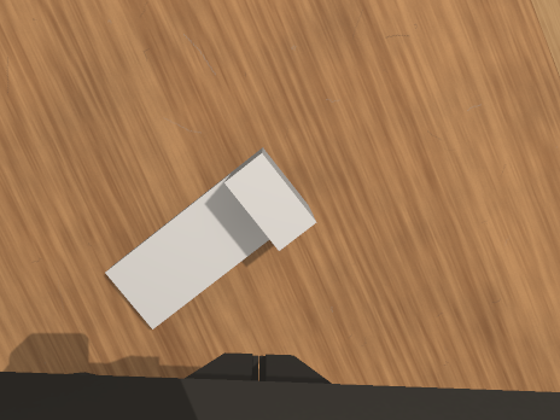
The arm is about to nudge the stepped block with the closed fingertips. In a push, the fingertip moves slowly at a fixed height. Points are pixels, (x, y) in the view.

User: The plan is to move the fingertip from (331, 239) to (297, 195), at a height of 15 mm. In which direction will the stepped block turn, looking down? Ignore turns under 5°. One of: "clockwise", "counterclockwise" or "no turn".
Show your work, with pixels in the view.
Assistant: In the view, it goes mostly up.
The center of mass is at (230, 223).
The push's line passes right of the center of mass.
Pushing up, right of the center of mass, turns it counterclockwise.
Answer: counterclockwise
